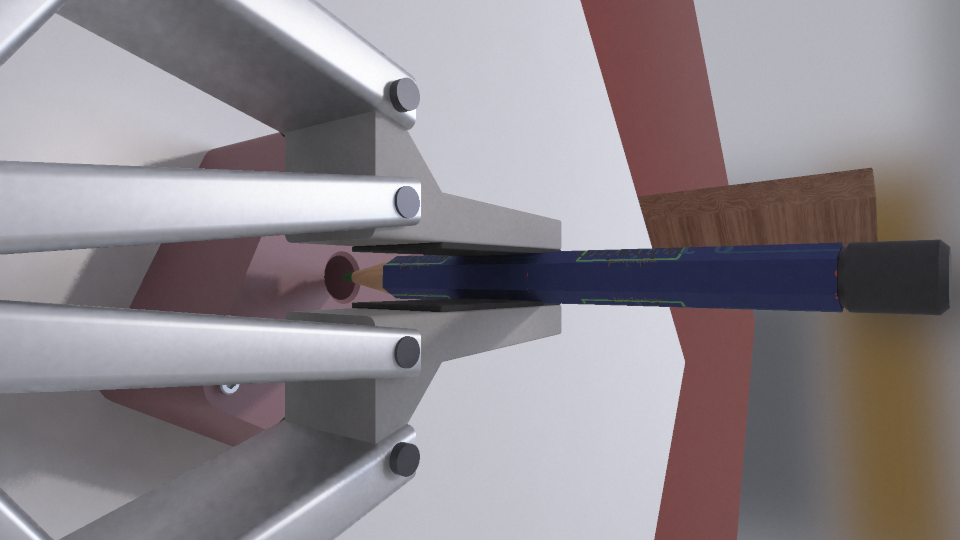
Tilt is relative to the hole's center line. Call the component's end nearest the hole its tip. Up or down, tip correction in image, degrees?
Down 3°
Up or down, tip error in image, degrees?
Up 3°
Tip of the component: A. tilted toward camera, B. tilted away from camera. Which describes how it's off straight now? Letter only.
B
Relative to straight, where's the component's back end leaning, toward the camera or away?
It's leaning toward the camera.
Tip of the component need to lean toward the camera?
Yes
